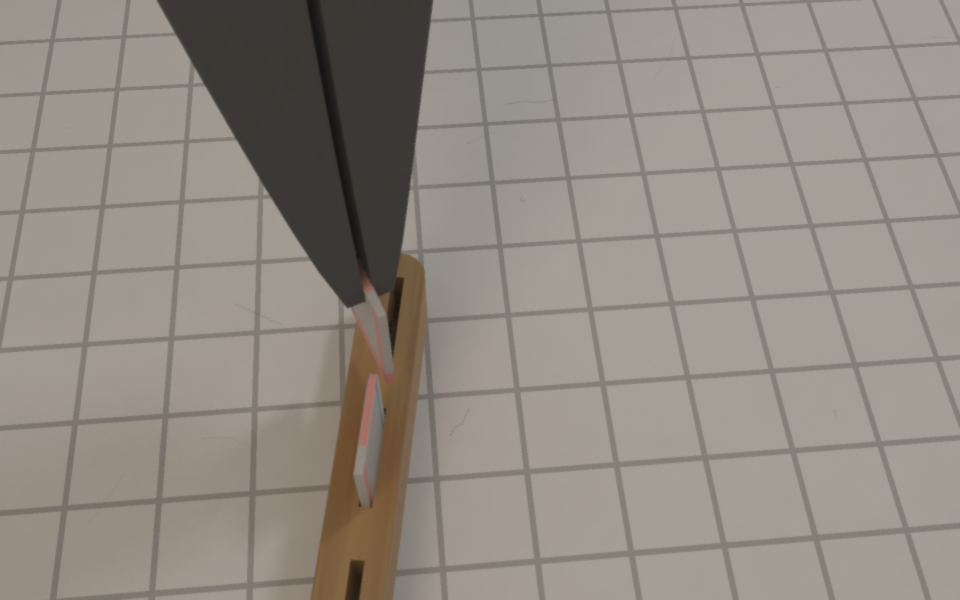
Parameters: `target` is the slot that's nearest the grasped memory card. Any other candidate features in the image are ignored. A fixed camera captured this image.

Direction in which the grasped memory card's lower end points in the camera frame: [-0.01, 0.51, 0.86]
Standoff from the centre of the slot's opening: 8.7 mm
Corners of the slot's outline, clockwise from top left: (392, 276), (404, 277), (392, 363), (379, 362)
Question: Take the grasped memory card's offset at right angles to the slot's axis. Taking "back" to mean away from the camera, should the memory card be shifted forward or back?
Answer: back
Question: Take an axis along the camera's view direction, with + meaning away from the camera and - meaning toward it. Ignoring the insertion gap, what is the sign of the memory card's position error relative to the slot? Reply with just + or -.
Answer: -
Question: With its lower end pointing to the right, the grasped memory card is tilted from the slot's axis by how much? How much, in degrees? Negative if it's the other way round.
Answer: 0
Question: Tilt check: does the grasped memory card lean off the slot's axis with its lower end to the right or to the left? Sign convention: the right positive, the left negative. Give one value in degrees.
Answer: 0
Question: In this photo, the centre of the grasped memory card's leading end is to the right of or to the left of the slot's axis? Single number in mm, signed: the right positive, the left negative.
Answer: -5.8
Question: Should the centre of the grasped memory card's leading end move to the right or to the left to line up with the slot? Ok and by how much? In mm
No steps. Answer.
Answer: Right, 5.8 mm
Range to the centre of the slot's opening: 25.6 cm
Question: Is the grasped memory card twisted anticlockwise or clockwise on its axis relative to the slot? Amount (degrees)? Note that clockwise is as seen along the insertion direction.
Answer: Anticlockwise, 30°
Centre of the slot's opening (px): (392, 318)
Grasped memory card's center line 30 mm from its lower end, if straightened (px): (361, 276)
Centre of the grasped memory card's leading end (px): (371, 343)
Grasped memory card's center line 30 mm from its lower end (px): (361, 276)
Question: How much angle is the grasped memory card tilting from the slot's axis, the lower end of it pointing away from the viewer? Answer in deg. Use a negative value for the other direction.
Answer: 0
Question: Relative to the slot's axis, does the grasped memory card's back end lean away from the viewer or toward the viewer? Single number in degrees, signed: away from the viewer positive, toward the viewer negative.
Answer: 0
